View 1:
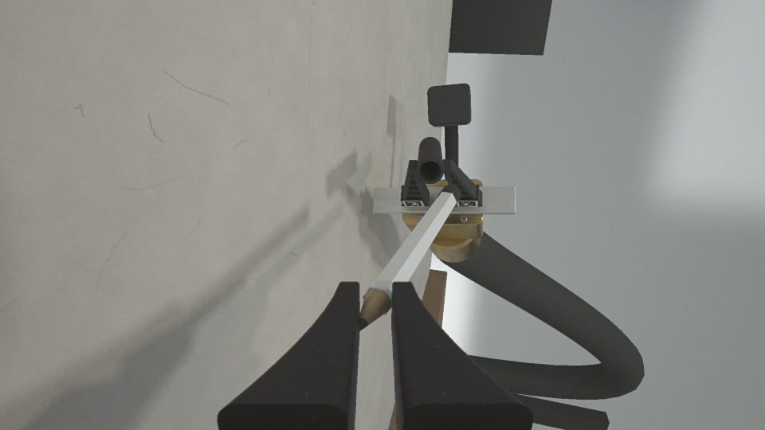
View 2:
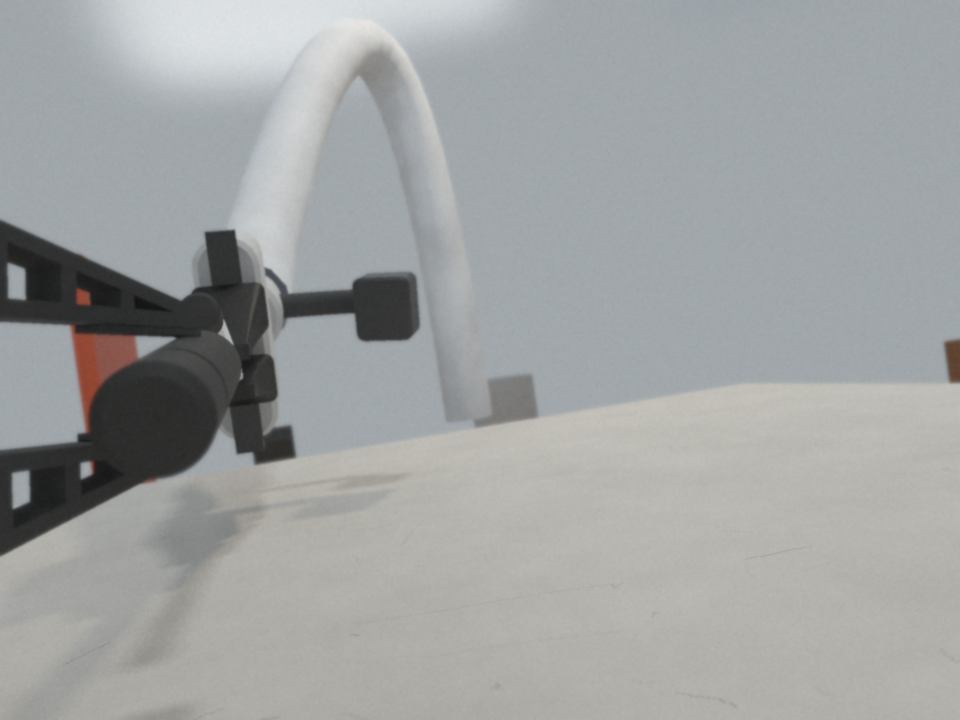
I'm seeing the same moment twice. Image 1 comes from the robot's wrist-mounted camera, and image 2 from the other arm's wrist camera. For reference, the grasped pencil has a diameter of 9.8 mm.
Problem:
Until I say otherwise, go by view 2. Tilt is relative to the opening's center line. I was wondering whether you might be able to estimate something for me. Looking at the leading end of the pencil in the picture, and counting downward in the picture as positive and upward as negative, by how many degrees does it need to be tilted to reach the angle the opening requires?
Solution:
+16°
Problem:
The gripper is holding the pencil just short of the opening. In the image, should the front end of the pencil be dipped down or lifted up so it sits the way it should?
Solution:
down
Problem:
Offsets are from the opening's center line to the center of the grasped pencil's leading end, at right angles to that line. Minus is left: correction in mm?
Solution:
3.3 mm
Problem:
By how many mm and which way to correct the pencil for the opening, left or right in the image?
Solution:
3.3 mm right
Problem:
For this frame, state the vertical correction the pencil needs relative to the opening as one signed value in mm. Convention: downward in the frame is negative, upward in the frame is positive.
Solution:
-10.5 mm
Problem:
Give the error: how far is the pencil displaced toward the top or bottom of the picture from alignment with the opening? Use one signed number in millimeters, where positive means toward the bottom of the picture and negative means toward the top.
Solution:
-10.5 mm
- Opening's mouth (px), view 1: (430, 171)
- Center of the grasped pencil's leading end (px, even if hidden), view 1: (451, 193)
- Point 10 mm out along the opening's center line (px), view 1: (430, 176)
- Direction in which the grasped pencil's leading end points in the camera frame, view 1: [0.38, -0.36, 0.85]
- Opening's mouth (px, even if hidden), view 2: (202, 368)
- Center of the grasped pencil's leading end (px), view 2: (198, 311)
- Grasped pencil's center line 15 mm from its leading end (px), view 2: (205, 324)
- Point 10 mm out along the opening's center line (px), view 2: (206, 362)
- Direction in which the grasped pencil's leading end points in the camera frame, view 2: [0.24, -0.17, -0.96]
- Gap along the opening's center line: 30.1 mm
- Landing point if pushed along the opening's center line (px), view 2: (182, 316)
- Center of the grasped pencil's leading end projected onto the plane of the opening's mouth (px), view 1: (449, 175)
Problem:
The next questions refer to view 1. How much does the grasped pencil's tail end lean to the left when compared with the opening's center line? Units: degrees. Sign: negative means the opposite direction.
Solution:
16
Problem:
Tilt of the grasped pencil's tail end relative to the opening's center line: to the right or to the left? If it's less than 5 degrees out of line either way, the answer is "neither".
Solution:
Left
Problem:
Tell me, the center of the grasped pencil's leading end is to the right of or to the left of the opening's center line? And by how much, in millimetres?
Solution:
10.3 mm right
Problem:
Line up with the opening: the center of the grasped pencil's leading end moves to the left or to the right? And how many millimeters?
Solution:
10.3 mm left
